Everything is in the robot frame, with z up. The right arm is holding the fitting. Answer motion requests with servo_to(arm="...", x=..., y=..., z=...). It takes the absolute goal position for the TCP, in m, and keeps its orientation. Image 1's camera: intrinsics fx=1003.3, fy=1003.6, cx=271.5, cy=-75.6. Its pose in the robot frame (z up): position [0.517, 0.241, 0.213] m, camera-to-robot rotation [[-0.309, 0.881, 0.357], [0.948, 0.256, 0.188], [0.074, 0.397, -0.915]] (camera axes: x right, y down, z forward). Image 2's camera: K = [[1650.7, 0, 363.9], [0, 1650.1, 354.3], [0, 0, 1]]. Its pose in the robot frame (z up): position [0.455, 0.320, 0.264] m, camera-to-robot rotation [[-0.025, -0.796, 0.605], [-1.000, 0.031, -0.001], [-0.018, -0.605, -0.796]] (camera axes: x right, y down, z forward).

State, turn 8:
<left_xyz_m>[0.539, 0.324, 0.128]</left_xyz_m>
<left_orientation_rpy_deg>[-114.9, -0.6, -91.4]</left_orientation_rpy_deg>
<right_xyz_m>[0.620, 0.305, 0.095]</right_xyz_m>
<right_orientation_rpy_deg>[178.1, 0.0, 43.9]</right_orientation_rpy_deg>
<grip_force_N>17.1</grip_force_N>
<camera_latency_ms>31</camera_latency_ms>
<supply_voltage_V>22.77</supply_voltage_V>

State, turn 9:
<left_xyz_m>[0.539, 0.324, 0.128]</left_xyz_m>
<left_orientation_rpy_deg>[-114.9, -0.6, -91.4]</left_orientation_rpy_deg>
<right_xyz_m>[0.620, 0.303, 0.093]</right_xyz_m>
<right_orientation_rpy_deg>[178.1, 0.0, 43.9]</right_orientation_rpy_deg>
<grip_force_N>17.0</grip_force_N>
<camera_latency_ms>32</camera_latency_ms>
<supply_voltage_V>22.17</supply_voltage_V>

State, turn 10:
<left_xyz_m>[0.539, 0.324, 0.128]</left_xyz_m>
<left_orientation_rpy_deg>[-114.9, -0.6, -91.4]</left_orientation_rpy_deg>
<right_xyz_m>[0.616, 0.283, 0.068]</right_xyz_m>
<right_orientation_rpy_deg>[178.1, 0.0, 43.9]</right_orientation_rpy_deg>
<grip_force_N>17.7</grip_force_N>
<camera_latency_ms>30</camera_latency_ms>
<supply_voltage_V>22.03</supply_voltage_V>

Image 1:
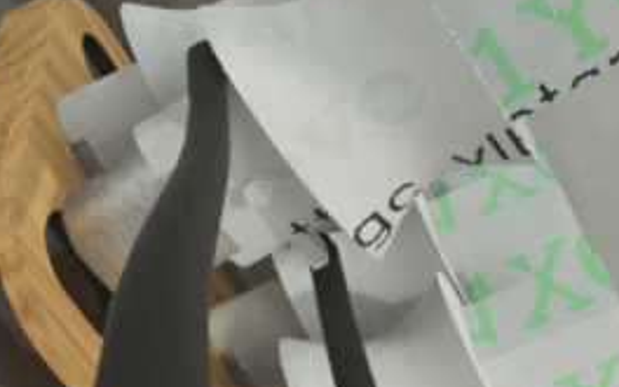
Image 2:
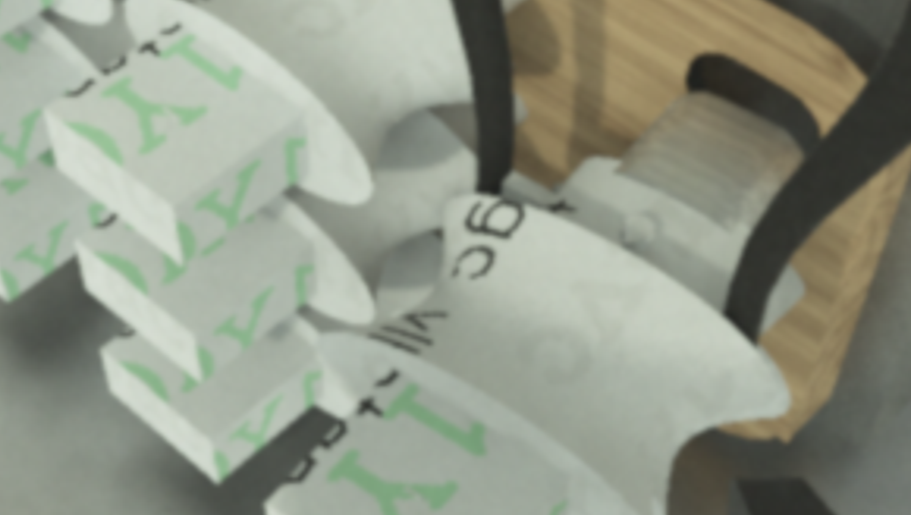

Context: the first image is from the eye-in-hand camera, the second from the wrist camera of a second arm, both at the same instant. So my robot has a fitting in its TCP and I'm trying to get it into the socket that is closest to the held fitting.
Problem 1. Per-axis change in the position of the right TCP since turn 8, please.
[-0.004, -0.022, -0.027]
